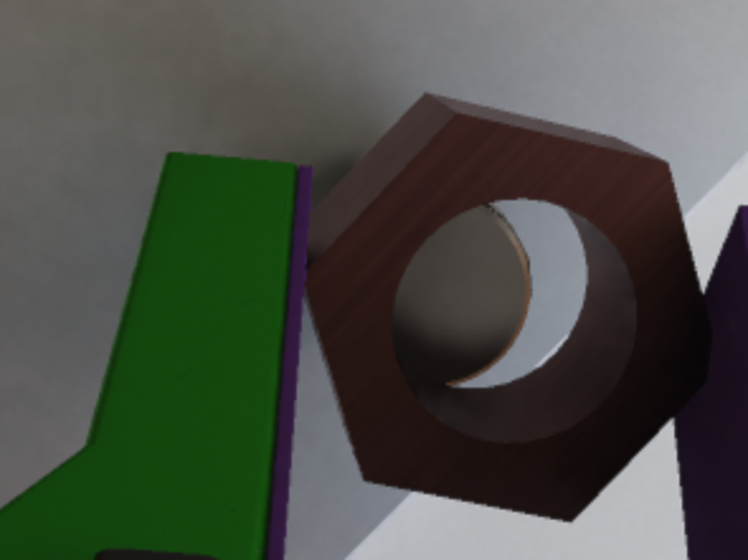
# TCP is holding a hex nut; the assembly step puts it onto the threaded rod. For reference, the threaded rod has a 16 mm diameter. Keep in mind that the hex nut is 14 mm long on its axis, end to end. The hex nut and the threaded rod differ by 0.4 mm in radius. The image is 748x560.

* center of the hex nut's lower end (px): (477, 279)
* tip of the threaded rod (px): (430, 291)
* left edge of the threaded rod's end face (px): (335, 292)
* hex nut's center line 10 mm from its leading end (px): (504, 310)
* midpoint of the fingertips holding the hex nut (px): (503, 278)
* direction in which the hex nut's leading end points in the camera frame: [-0.12, -0.14, 0.98]
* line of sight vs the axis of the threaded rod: 13 deg
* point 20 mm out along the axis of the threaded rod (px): (453, 357)
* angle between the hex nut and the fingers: 40 deg
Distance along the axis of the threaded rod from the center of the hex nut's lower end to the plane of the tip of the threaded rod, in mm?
Unclear when looking along the axis: probably 0 to 10 mm. A look from the side would help.
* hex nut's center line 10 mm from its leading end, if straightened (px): (492, 309)
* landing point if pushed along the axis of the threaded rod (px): (475, 276)
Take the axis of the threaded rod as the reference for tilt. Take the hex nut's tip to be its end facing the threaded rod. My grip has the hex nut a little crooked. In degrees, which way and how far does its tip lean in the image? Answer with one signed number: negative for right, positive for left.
5°
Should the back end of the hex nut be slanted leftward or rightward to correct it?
It should be slanted leftward.
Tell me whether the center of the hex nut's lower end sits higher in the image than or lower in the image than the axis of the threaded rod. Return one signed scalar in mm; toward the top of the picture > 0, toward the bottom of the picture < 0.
1.2
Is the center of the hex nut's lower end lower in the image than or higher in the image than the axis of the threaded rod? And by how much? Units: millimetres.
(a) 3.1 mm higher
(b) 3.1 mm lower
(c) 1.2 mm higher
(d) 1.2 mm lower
c
